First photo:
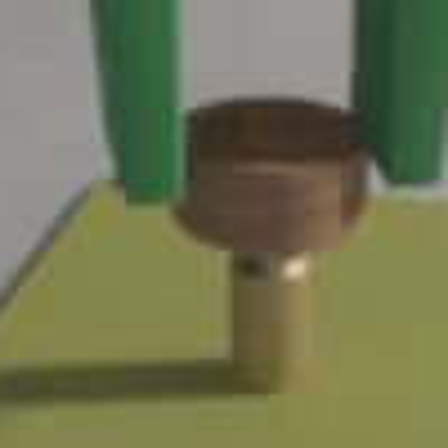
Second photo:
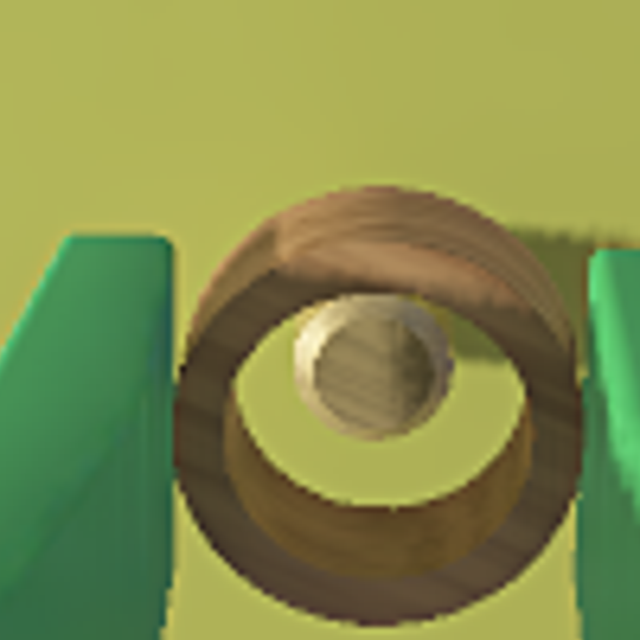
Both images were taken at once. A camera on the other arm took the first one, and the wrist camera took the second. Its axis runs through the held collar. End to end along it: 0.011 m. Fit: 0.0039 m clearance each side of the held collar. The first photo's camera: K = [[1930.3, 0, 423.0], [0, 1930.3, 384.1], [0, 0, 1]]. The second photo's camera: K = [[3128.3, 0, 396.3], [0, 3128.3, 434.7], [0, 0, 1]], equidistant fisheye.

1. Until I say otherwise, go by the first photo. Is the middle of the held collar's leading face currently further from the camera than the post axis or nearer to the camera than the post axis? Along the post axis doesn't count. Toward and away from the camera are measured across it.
nearer
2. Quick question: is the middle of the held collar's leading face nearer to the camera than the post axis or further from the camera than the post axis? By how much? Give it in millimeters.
nearer, 2.8 mm
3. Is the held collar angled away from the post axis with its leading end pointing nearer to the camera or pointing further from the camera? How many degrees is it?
0.0 deg
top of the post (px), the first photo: [269, 253]
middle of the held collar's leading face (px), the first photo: [270, 213]
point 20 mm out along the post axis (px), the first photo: [270, 105]
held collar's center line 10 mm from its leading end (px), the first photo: [270, 138]
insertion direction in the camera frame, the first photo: [-0.04, 0.87, 0.50]
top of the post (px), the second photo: [373, 374]
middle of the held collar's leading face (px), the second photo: [380, 372]
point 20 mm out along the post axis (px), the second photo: [369, 499]
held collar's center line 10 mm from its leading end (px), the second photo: [378, 434]
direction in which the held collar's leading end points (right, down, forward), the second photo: [0.01, -0.38, 0.92]
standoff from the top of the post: 6.8 mm
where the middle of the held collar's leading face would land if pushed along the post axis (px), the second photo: [381, 334]
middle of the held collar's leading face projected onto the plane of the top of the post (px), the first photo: [270, 263]
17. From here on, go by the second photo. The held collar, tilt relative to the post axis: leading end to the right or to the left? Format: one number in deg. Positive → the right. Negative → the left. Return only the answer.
0.2
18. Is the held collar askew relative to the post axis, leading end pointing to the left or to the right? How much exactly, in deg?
right, 0.2 deg
